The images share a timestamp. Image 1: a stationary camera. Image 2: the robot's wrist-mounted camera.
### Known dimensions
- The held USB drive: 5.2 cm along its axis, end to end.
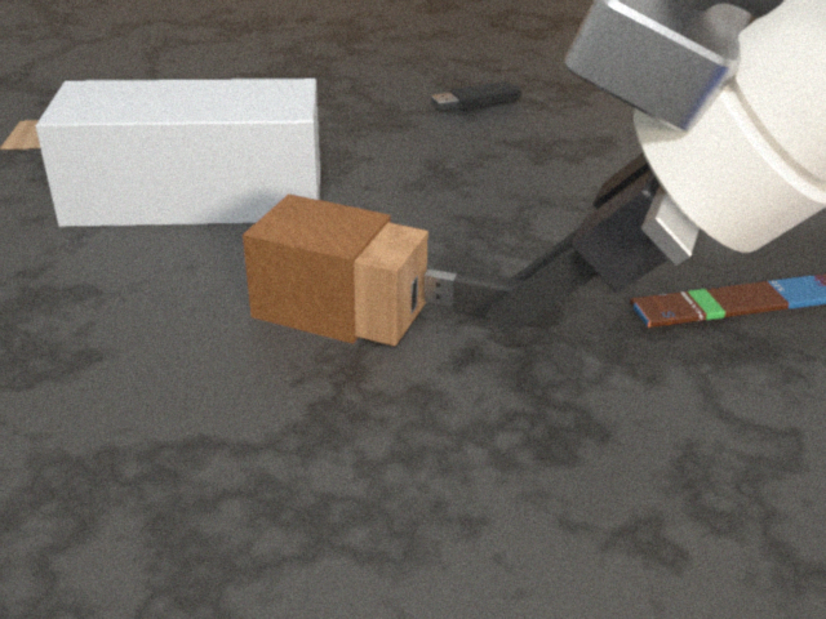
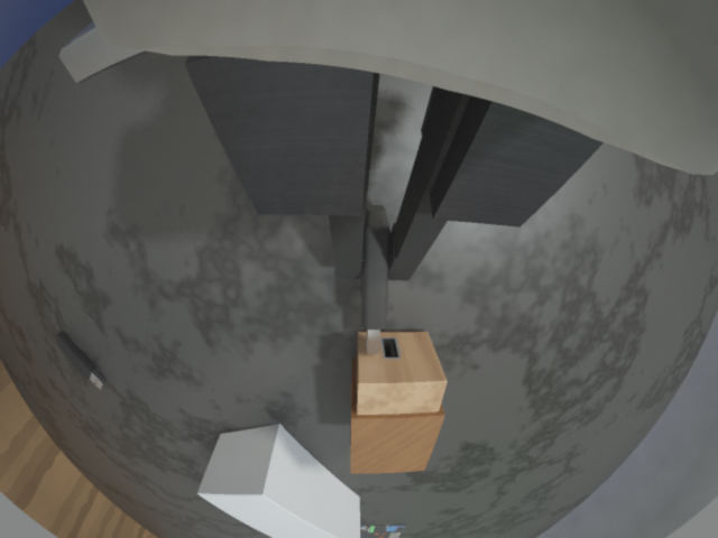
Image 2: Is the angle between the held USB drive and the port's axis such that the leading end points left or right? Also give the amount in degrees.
Right, 1.3 deg
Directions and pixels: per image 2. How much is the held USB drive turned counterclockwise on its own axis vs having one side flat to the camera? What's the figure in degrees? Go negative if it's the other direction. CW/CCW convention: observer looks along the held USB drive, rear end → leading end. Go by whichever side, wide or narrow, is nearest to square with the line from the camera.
+4.0
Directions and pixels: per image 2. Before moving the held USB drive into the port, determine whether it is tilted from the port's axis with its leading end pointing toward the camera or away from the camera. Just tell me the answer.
Away
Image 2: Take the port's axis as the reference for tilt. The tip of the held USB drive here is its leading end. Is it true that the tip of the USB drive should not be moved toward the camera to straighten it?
No
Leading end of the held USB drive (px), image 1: [425, 285]
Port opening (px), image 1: [414, 295]
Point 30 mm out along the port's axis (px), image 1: [492, 313]
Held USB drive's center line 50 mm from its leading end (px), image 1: [557, 309]
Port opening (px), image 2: [390, 347]
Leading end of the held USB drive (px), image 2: [372, 344]
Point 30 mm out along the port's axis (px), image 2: [396, 276]
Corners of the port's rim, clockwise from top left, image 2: [382, 338], [394, 338], [398, 357], [385, 357]
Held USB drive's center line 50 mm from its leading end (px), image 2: [375, 212]
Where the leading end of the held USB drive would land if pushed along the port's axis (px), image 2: [372, 348]
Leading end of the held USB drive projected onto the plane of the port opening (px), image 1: [421, 284]
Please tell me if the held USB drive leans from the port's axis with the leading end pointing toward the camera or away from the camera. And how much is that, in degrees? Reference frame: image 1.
Toward, 0.1 deg
